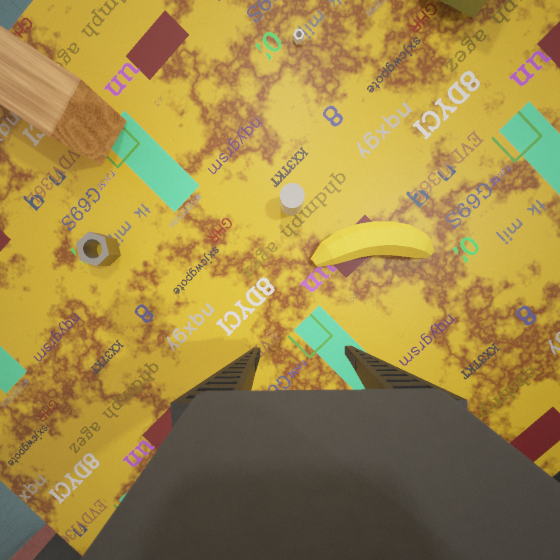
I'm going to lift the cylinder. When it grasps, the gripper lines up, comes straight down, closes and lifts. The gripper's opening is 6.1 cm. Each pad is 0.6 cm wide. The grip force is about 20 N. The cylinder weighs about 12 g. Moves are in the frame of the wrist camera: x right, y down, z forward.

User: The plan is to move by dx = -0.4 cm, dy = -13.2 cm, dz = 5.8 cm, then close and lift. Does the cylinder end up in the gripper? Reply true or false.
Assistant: true

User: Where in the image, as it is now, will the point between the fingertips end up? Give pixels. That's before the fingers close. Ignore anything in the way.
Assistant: [292, 198]

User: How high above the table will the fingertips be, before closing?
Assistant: 2.0 cm

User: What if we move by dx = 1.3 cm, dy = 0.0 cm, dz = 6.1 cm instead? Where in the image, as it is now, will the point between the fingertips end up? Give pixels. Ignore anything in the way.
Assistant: [308, 330]

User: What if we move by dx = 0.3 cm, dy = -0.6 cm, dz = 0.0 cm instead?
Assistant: [306, 341]

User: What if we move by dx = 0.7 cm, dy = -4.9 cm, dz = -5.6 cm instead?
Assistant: [328, 285]

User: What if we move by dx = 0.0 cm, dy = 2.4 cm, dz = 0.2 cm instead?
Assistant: [302, 382]

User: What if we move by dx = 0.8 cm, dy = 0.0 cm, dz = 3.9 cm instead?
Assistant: [307, 336]

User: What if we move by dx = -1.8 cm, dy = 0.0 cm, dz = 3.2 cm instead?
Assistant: [278, 338]

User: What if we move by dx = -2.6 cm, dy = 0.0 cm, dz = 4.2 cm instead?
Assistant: [269, 335]
